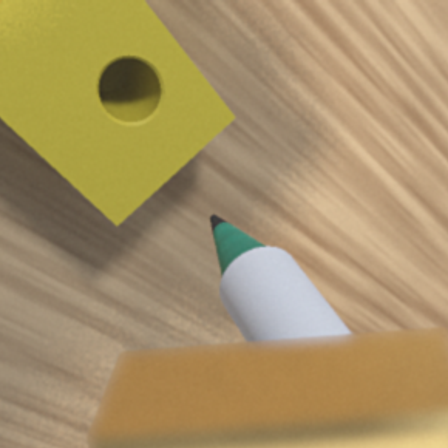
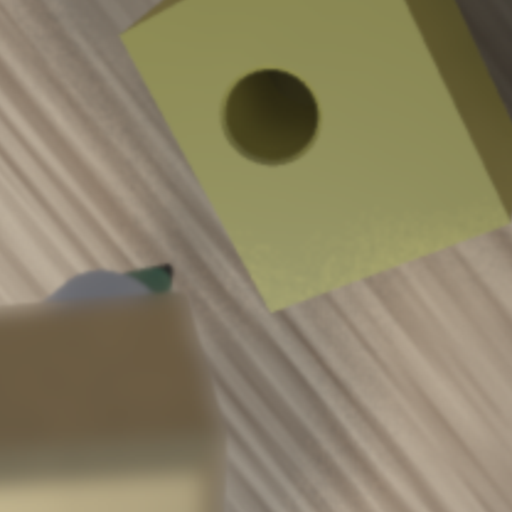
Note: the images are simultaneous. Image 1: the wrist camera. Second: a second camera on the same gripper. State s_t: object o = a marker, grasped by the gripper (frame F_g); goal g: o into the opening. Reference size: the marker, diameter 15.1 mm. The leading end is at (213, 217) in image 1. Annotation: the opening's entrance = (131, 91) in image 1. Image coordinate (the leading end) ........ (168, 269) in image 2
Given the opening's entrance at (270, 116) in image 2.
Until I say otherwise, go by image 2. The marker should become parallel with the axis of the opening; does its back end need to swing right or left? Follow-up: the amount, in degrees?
0°
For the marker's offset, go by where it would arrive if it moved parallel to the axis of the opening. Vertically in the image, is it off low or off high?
High
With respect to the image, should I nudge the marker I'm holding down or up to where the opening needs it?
down
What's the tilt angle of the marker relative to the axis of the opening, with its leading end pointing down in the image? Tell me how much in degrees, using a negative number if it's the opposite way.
7
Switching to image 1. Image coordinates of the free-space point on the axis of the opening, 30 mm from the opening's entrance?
(163, 124)
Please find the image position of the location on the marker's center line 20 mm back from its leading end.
(250, 271)
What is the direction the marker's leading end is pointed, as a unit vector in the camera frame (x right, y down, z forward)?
[-0.47, -0.62, 0.63]
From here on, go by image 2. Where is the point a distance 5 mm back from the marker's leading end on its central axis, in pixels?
(156, 281)
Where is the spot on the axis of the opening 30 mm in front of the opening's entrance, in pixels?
(226, 176)
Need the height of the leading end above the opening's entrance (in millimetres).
74.5
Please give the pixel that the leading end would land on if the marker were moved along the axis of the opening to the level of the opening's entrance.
(294, 93)
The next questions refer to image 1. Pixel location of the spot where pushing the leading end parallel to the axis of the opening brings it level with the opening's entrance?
(119, 111)
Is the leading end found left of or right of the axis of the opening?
left
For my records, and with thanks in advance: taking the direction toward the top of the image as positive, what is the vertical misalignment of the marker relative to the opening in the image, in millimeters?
-4.8 mm
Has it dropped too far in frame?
Yes
